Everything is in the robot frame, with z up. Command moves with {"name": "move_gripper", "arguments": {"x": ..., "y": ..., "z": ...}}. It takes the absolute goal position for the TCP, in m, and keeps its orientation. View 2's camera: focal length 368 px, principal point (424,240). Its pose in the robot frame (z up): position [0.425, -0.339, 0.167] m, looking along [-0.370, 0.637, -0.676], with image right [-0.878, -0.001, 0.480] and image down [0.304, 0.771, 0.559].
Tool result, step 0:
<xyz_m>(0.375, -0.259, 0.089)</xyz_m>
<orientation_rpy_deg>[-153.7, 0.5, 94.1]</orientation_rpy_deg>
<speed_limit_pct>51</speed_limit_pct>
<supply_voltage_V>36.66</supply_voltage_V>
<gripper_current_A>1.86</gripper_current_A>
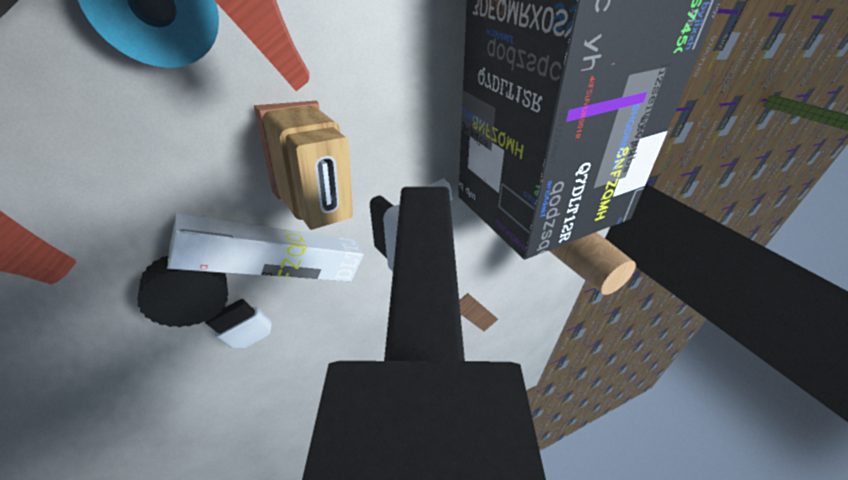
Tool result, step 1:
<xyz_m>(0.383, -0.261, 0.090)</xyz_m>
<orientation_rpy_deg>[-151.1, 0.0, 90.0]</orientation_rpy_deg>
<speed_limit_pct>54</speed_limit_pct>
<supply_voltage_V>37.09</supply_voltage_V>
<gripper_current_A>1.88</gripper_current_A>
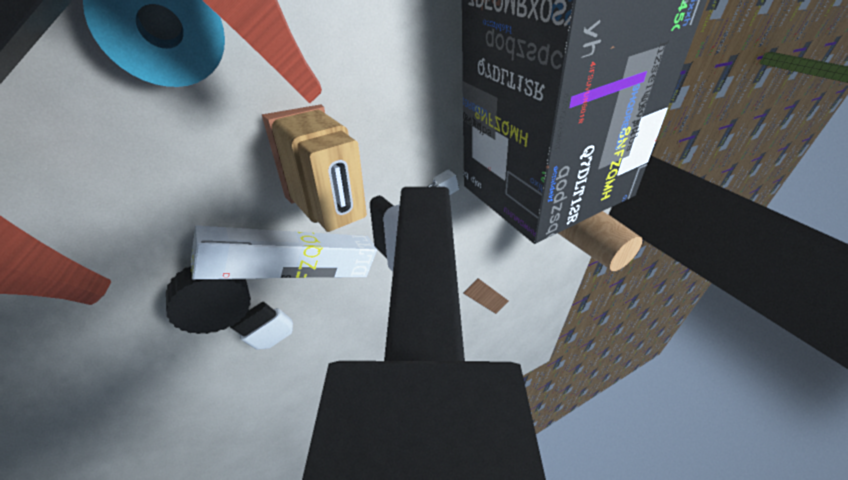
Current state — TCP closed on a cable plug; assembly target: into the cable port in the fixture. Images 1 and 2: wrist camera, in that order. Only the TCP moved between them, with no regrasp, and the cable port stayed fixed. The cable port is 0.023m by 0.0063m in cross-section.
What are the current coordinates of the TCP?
(0.383, -0.261, 0.090)
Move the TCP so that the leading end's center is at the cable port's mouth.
{"name": "move_gripper", "arguments": {"x": 0.387, "y": -0.261, "z": 0.062}}
